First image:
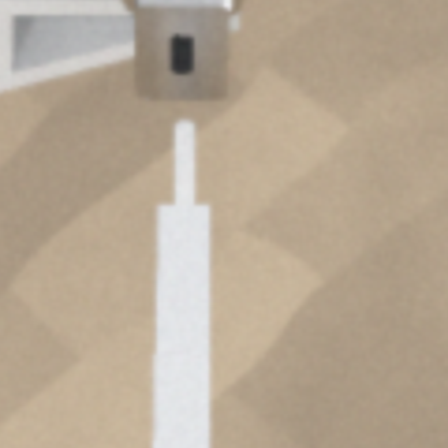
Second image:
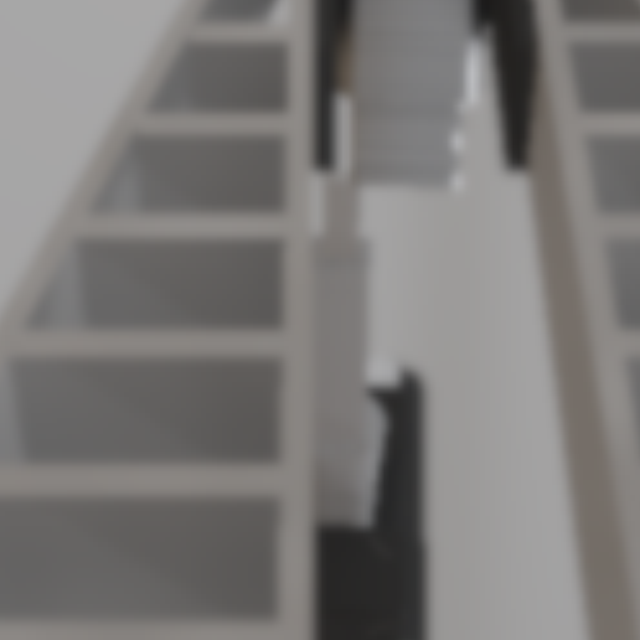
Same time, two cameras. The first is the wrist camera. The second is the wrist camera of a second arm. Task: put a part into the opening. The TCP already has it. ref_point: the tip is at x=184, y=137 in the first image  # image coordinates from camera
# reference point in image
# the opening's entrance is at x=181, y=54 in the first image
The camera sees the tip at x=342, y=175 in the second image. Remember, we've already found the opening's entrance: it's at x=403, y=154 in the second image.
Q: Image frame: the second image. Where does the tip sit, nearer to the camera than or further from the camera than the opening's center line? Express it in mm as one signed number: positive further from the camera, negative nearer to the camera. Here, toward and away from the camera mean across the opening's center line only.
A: +0.3

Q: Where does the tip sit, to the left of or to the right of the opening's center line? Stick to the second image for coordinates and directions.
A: left

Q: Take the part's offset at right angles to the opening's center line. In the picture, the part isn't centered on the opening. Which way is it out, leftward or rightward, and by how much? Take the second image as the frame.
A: Leftward, 5.6 mm
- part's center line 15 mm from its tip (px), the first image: x=183, y=273
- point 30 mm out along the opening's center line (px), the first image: x=178, y=341
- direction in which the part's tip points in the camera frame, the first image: [0.01, -0.83, 0.55]
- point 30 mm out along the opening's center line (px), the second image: x=395, y=364
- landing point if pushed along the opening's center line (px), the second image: x=342, y=149
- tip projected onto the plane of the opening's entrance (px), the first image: x=185, y=107

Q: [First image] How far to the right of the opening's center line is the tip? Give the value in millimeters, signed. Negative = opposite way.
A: +0.3
